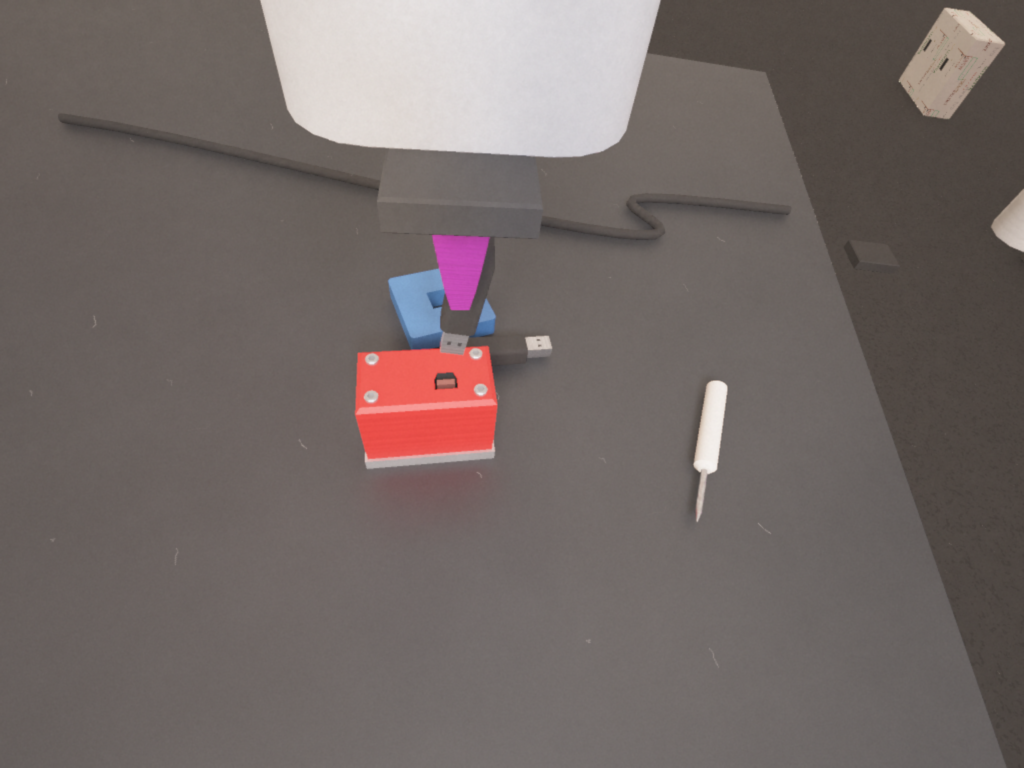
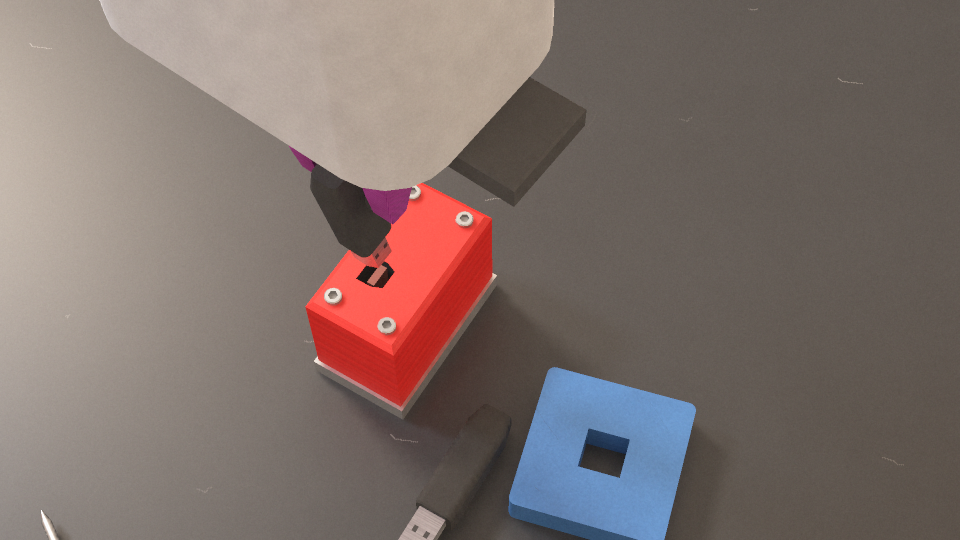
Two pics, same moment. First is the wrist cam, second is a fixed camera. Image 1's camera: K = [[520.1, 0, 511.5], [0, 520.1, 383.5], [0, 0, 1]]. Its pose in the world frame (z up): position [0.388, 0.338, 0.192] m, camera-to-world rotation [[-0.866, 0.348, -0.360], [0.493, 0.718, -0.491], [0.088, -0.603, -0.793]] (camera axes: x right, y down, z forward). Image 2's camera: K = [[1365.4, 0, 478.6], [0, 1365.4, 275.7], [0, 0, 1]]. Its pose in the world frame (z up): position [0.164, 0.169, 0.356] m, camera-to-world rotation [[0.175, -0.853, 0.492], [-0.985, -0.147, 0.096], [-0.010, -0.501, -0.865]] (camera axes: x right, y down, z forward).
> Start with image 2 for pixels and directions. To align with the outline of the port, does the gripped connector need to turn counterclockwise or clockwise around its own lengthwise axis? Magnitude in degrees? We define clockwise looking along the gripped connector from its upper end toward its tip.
5.3° counterclockwise
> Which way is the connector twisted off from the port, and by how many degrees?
Clockwise, 5.3°
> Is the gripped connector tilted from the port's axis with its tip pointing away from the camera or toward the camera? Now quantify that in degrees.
5.4° away
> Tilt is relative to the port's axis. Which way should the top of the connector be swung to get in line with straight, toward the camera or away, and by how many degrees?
Away from the camera, 5.4°
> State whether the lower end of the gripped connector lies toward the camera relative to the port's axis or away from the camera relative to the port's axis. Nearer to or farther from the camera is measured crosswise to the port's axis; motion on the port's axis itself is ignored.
Toward
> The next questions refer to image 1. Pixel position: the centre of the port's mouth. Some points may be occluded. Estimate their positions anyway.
[445, 380]
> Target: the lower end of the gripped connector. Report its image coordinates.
[451, 346]
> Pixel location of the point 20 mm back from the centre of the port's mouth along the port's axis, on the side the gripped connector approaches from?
[445, 344]
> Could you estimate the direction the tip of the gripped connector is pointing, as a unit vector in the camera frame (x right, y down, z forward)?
[-0.25, 0.57, 0.78]
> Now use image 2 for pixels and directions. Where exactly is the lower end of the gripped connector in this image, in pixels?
[374, 252]
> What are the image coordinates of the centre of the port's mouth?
[376, 273]
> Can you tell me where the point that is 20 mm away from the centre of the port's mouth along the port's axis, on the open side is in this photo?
[370, 234]
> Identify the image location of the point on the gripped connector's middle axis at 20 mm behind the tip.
[358, 219]
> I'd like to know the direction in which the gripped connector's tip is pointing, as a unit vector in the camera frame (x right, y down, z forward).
[0.13, 0.39, 0.91]
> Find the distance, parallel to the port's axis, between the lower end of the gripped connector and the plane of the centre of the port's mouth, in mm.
16.2 mm
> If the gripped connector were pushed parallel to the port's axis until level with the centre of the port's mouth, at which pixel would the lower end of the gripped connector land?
[379, 284]
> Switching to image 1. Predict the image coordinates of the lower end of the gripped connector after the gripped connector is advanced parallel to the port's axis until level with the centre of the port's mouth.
[452, 375]
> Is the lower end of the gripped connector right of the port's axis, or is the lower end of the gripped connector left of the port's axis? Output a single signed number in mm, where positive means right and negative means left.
2.3
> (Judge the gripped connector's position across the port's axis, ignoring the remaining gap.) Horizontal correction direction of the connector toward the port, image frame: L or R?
L
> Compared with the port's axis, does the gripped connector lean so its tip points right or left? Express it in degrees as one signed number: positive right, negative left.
-9.4
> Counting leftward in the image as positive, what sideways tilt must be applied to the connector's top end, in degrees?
9.4°
